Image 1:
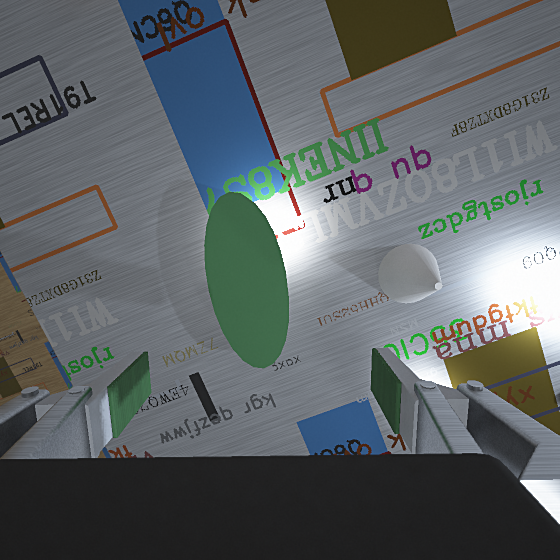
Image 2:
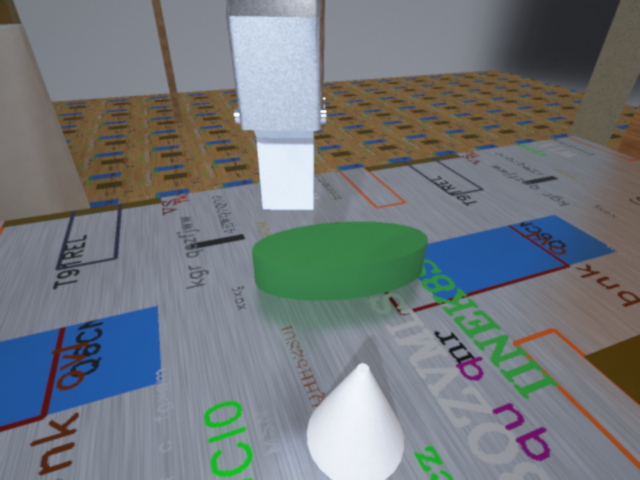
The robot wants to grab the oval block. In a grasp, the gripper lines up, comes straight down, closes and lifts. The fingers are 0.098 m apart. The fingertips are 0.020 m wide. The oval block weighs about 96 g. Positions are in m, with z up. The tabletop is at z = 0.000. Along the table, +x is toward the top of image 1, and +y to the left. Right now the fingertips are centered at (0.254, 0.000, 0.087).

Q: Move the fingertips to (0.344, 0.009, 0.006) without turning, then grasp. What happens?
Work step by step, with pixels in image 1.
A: Open fingertips: (176, 183) and (329, 181)
Their height above the table: 0.006 m
Way in: clear.
The fingers overlap it by 0.019 m from their tips.
They only catch its edge, so the first finger pushes it aside.
Answer: A finger catches its edge, and pushes it aside.
